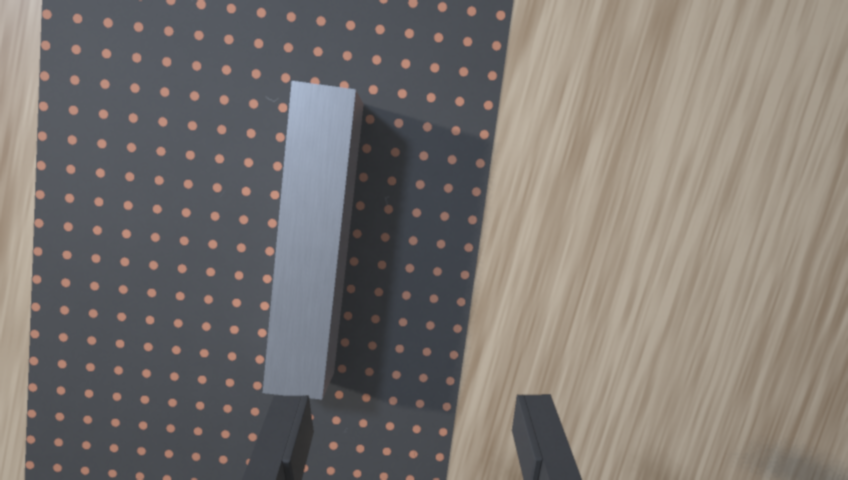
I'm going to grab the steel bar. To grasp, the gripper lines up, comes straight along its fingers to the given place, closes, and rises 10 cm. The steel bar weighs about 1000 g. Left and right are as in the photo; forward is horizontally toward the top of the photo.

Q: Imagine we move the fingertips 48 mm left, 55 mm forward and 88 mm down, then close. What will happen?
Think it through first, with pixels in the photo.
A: Open fingertips: (252, 219) and (379, 220)
Their height above the table: 16 mm
Way in: clear.
The fingers overlap it by 19 mm from their tips.
Width at the pads: 30 mm
Once gripped, the pads press on it about 5° from head-on.
Weight: about 1000 g
Center of mass: (315, 242)
The pads can hold that.
Answer: It's held firmly, and lifts cleanly.
